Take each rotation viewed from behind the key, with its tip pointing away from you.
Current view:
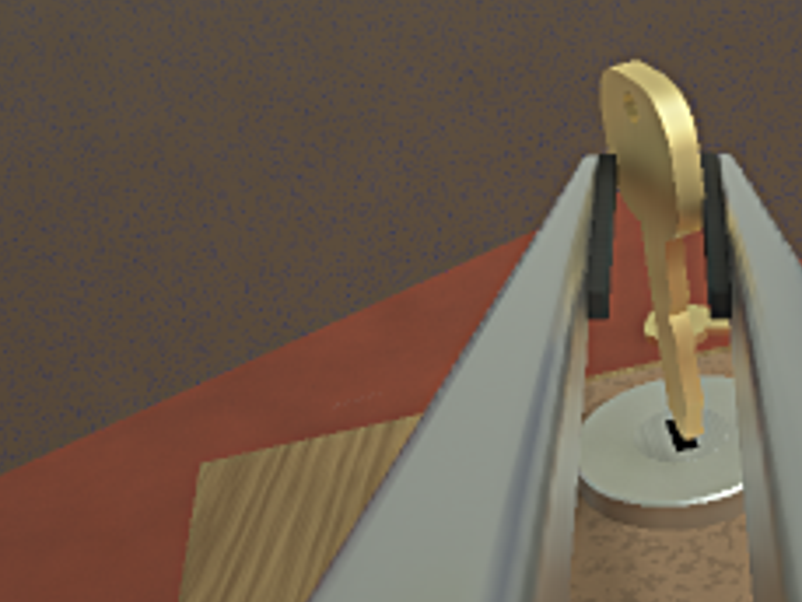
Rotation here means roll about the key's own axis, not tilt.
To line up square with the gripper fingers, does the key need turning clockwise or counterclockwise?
clockwise

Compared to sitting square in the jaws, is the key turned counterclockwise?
yes

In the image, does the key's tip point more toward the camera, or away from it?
away
